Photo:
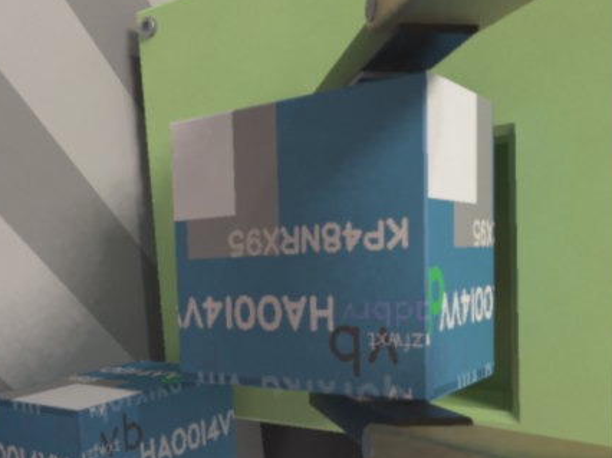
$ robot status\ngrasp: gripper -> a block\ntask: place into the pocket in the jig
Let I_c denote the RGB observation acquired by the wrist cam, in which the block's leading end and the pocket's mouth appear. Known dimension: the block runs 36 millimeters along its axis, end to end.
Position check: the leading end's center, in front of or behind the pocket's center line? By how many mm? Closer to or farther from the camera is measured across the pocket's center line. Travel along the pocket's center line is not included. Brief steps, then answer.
Leading end at [368, 246], pocket at [377, 280]
Gap along the axis ≈ 4.8 mm
Pushed straight in, it lands at [378, 245]
Its miss has a component of 6.7 px toward the viewer
Scale that way ≈ 4.01 px/mm
Offset = 6.7 / 4.01 = 1.7 mm
Final answer: In front, 1.7 mm
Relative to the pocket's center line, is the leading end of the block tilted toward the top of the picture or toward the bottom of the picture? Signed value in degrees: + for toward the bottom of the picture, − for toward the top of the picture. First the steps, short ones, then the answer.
Leading end at [368, 246]
30 mm back along its center line: [301, 247]
If it were straight, that would be at [297, 256]
The difference has a component of 8.5 px toward the top of the picture
At about 5.14 px/mm, that's 8.5 / 5.14 = 1.7 mm
Its back end leans asin(1.7 / 30) = 3° that way, so its leading end points toward the bottom of the picture
Final answer: 3
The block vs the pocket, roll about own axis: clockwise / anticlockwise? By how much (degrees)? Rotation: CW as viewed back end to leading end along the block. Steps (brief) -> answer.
Across its leading end, its midline runs from [366, 124] to [370, 365]
Matched to the pocket, that would run from [366, 124] to [370, 365]
So it's rolled about 0°
Final answer: 0°
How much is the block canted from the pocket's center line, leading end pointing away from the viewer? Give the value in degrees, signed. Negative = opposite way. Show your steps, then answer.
Leading end at [368, 246]
30 mm back along its center line: [301, 247]
If it were straight, that would be at [297, 256]
The difference has a component of 5.3 px toward the viewer
At about 4.42 px/mm, that's 5.3 / 4.42 = 1.2 mm
Its back end leans asin(1.2 / 30) = 2° that way, so its leading end points away from the viewer
Final answer: 2
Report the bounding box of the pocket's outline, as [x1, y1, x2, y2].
[266, 134, 509, 414]
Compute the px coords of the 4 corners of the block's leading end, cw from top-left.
[263, 141], [493, 102], [494, 373], [269, 359]
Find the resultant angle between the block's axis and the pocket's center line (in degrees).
4°
